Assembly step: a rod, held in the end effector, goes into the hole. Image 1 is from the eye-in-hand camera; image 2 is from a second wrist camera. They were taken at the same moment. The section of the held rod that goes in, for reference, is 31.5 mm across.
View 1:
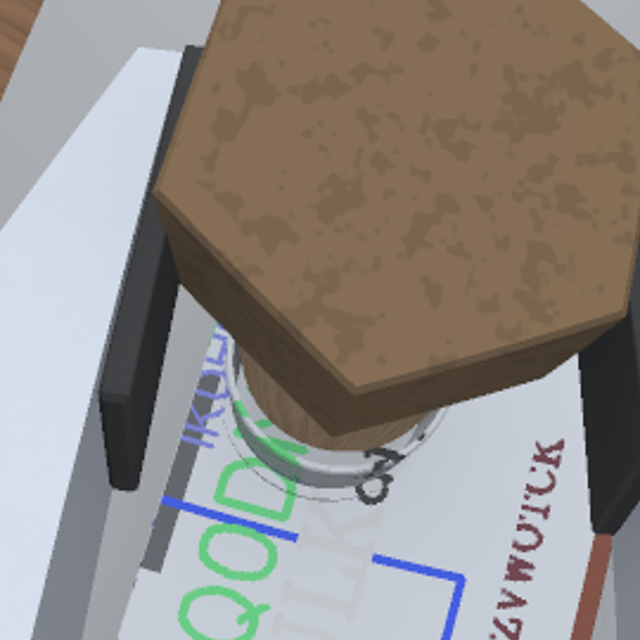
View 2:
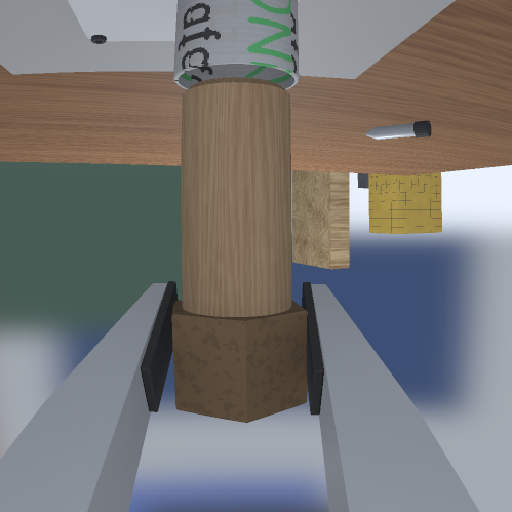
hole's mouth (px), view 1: [343, 358]
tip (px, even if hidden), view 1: [344, 352]
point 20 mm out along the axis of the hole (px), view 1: [353, 331]
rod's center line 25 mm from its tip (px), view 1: [357, 316]
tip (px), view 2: [236, 90]
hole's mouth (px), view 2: [236, 81]
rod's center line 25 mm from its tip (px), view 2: [236, 175]
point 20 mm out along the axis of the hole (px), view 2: [235, 148]
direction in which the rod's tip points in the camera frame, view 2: [0.00, -1.00, 0.02]
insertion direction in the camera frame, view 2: [0.00, -1.00, 0.02]
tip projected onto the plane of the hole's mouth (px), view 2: [236, 82]
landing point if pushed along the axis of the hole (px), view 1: [343, 355]
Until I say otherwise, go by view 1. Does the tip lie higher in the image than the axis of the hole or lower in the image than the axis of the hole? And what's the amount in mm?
0 mm
